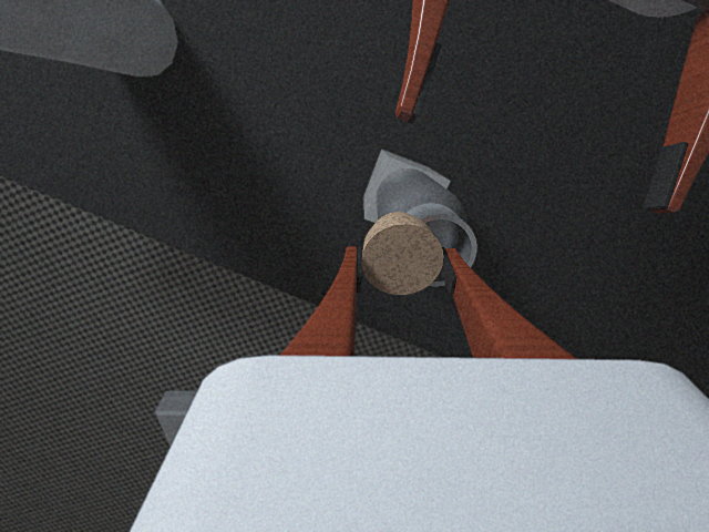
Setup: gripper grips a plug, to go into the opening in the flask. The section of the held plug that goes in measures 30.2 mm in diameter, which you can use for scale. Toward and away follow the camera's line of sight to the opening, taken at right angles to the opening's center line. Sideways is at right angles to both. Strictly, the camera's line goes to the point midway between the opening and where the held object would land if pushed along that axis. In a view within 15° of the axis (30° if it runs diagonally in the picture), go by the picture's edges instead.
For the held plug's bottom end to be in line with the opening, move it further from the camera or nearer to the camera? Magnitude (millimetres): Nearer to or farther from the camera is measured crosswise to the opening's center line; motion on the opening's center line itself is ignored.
16.5 mm further
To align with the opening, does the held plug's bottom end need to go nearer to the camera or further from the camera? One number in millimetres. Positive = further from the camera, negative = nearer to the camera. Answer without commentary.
16.5
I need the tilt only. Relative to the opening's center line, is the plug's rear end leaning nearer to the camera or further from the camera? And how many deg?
9 degrees further
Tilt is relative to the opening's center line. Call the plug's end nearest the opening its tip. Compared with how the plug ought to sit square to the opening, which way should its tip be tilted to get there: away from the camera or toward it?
Away from the camera
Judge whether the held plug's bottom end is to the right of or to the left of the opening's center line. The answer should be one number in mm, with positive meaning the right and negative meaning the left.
-13.7
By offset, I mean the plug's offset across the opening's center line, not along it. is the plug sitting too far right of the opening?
no
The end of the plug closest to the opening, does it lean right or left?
It leans right.
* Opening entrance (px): [438, 251]
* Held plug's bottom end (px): [397, 236]
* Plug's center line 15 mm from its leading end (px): [400, 252]
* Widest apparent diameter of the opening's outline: 67 px
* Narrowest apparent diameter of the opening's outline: 61 px
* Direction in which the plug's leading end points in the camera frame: [0.00, -0.48, 0.88]
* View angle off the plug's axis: 27 degrees
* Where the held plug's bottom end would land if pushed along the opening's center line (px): [396, 233]
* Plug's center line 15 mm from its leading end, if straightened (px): [400, 247]
